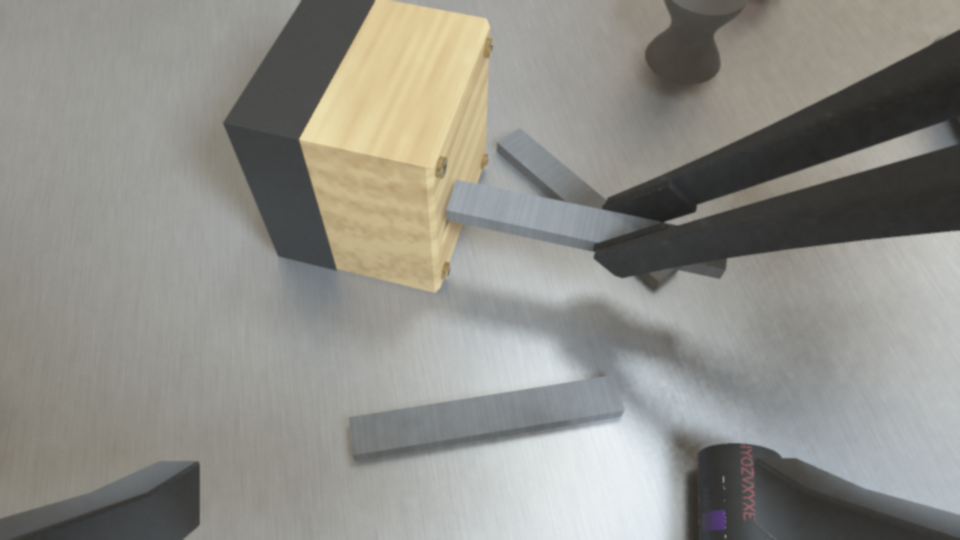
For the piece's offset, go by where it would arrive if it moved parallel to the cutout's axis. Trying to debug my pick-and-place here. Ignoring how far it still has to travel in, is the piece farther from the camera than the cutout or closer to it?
Closer

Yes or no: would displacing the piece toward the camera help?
No

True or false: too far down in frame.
False
